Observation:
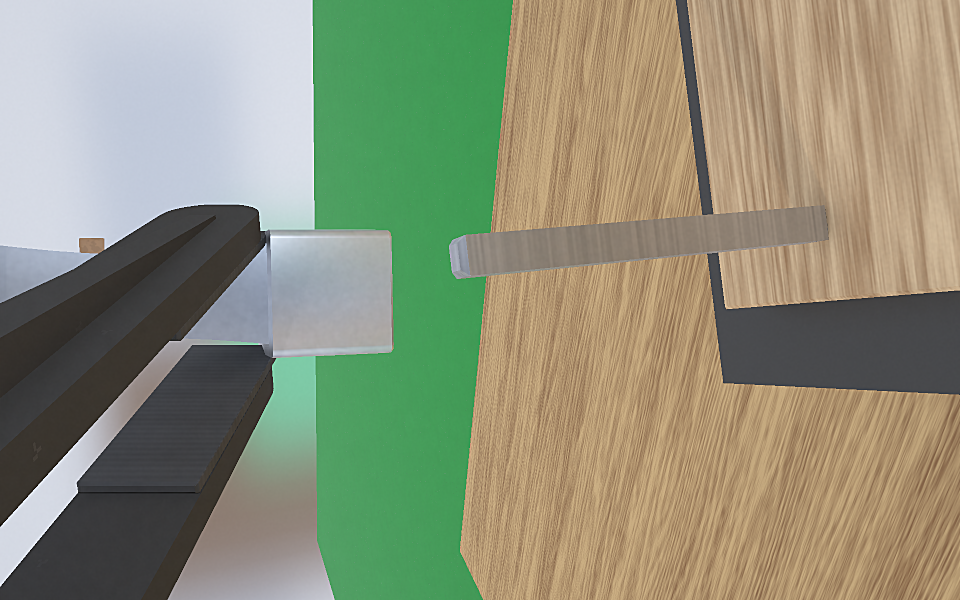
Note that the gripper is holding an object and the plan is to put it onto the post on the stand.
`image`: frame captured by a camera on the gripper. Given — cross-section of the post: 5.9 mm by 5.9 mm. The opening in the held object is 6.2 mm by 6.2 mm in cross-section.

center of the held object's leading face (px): (378, 291)
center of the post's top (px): (454, 258)
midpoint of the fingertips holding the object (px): (230, 293)
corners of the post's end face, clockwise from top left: (448, 246), (457, 243), (460, 270), (451, 272)
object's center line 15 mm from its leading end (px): (266, 293)
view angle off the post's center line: 71 degrees
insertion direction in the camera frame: [0.93, -0.10, 0.35]
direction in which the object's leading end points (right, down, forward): [0.94, -0.02, 0.35]
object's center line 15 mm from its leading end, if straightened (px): (266, 303)
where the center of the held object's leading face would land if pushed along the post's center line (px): (462, 282)

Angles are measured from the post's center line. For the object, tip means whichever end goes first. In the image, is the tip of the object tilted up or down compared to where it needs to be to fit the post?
down

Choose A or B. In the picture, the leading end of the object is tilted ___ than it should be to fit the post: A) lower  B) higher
A

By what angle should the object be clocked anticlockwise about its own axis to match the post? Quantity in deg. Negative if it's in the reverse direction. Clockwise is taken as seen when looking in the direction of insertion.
4

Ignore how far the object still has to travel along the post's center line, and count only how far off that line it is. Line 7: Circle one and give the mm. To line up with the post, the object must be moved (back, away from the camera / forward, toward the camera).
Back, away from the camera, 2.5 mm

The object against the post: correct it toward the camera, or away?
away

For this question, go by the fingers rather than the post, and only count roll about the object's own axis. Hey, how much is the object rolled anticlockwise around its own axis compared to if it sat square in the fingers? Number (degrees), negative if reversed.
17
